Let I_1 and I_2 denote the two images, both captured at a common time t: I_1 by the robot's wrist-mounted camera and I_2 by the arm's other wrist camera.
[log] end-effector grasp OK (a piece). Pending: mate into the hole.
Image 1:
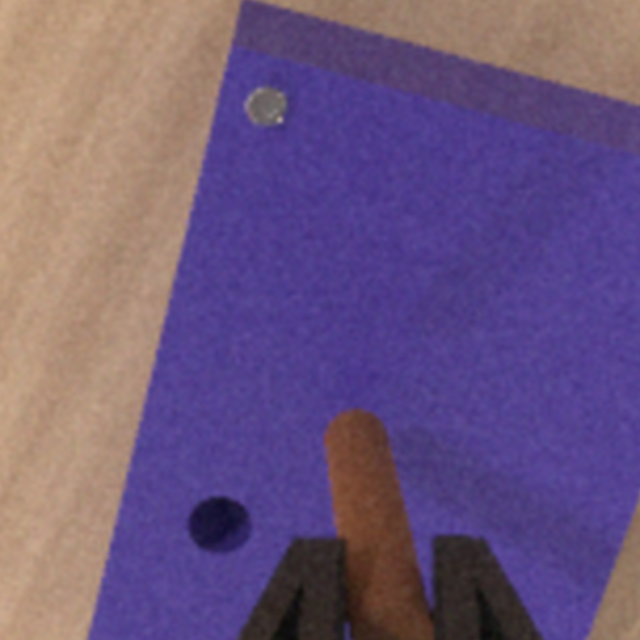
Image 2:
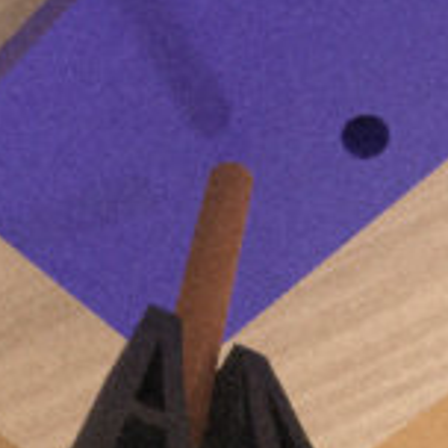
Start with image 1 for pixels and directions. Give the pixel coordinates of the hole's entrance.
(219, 525)
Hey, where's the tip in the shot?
(356, 439)
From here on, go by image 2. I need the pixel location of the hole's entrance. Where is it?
(365, 136)
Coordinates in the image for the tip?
(230, 181)
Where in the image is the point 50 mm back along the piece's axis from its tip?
(186, 375)
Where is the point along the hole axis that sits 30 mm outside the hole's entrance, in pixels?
(378, 223)
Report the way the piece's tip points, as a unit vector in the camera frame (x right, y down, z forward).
[0.15, -0.58, 0.80]
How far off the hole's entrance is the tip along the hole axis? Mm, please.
7.6 mm
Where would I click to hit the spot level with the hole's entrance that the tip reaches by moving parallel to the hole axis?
(231, 160)
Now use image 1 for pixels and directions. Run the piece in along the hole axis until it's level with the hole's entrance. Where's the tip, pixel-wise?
(355, 414)
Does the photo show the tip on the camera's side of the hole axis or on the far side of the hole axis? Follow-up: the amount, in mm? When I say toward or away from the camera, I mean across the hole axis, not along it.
Camera's side, 15.8 mm
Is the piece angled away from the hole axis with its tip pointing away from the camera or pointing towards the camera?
Away
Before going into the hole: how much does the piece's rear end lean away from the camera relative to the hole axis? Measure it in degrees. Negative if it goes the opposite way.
-6
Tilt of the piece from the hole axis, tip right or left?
Left
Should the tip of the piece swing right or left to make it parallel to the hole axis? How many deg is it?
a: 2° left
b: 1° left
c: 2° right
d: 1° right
c
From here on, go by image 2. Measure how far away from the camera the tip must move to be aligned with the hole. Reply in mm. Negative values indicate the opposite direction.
-3.1
